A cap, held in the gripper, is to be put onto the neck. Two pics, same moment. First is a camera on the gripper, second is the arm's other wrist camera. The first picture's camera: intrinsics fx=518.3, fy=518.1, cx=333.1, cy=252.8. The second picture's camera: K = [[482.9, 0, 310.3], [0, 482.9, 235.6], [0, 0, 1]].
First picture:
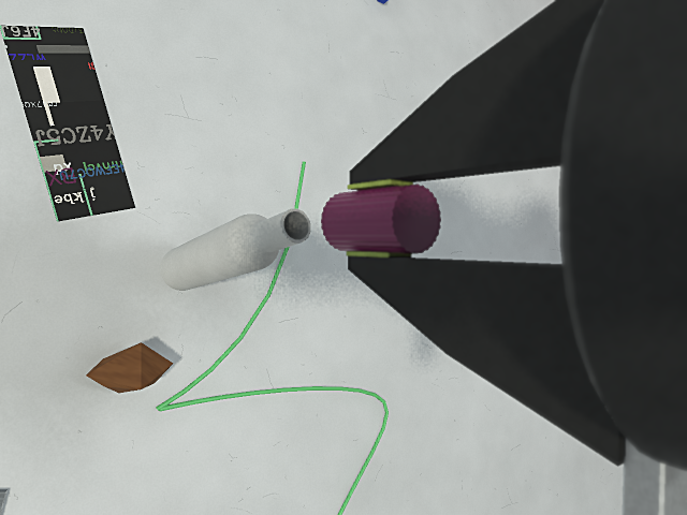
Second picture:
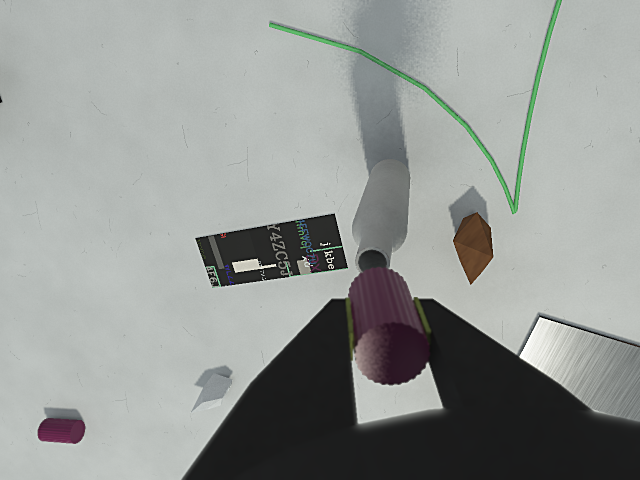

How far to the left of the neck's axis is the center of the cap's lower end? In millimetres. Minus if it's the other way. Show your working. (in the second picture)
Leading end at (378, 294), neck at (372, 262)
Gap along the axis ≈ 24.0 mm
Pushed straight on, it lands at (383, 259)
Its miss has a component of 10.6 px to the right
Scale that way ≈ 3.06 px/mm
Offset = 10.6 / 3.06 = 3.5 mm
Answer: -3.5
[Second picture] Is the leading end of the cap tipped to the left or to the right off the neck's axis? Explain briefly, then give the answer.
Leading end at (378, 294)
20 mm back along its center line: (387, 332)
If it were straight, that would be at (372, 332)
The difference has a component of 14.7 px to the right
At about 4.13 px/mm, that's 14.7 / 4.13 = 3.6 mm
Its back end leans asin(3.6 / 20) = 10° that way, so its leading end points to the left
Answer: Left
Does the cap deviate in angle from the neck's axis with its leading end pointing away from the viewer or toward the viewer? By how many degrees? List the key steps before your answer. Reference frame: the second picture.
Leading end at (378, 294)
20 mm back along its center line: (387, 332)
If it were straight, that would be at (372, 332)
The difference has a component of 2.4 px toward the viewer
At about 3.47 px/mm, that's 2.4 / 3.47 = 0.7 mm
Its back end leans asin(0.7 / 20) = 2° that way, so its leading end points away from the viewer
Answer: Away, 2°
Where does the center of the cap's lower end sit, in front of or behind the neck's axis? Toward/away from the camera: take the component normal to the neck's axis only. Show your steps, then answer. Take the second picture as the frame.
The second picture: leading end at (378, 294), neck at (372, 262)
The first picture: leading end at (344, 221), neck at (296, 225)
Let g be the gap along the axis, d the offset away from the second picture's camera, and s the offset to the right in the second picture
s ≈ 3.5 mm
In the second picture it looks 8.4 mm out along the axis: 0.42 g + 0.91 d - 0.02 s = 8.4
In the first picture it looks 13.5 mm out along the axis: 0.56 g - 0.74 d - 0.37 s = 13.5
Solving: g = 24.1 mm, d = -1.8 mm
Answer: In front
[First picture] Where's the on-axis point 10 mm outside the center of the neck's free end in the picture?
(313, 219)
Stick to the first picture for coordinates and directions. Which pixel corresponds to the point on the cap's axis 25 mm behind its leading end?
(405, 219)
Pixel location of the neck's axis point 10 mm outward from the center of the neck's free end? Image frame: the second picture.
(369, 276)
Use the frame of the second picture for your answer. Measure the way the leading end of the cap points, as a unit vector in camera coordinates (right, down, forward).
[0.02, -0.36, 0.93]
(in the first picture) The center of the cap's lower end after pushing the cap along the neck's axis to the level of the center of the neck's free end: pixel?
(301, 236)
